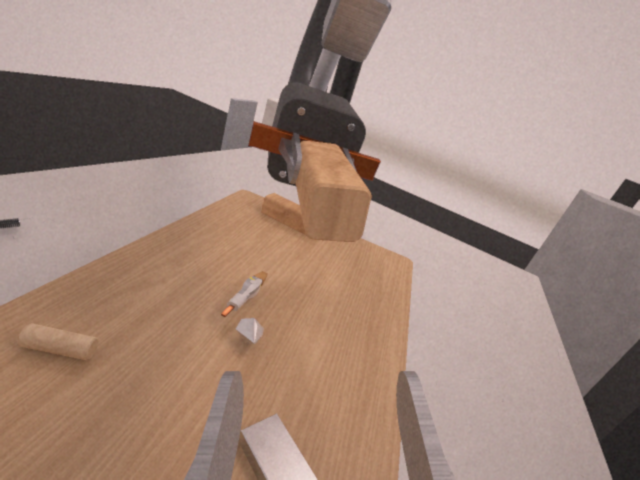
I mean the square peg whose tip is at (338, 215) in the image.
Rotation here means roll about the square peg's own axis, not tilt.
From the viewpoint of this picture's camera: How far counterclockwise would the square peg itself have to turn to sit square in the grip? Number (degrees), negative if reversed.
-10
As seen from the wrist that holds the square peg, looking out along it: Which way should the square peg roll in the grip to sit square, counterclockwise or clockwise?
counterclockwise
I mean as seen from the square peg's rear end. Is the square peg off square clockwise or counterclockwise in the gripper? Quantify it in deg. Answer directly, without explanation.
10° clockwise
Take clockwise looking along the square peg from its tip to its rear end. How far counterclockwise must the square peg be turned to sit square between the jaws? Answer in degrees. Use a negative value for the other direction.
-10
